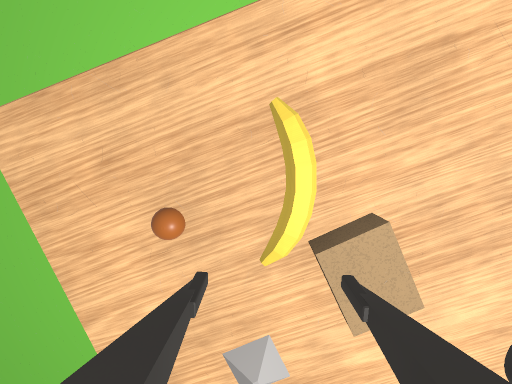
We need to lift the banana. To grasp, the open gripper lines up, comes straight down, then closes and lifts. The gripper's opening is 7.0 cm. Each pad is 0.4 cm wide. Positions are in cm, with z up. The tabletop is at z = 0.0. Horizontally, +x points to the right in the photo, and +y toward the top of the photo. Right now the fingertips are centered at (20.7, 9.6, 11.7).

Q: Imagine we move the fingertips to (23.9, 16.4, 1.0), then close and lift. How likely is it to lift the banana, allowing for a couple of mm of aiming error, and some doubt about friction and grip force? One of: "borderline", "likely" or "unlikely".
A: borderline
